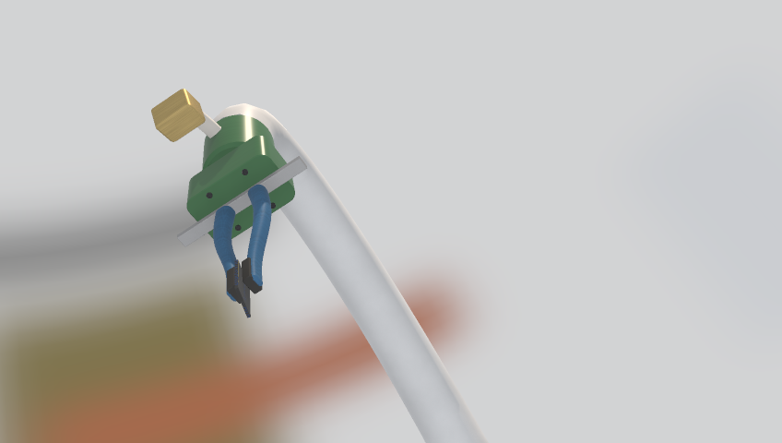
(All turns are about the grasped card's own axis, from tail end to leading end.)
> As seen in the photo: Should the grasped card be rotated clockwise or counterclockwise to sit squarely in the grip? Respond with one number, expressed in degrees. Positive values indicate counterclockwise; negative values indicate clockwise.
18.1

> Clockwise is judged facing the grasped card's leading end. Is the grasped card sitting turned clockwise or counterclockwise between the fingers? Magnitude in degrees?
18.1° clockwise

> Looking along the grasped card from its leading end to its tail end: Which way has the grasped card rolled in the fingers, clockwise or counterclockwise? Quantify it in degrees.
18.1° clockwise

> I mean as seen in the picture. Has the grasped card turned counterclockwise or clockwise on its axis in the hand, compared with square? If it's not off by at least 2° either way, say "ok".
Clockwise
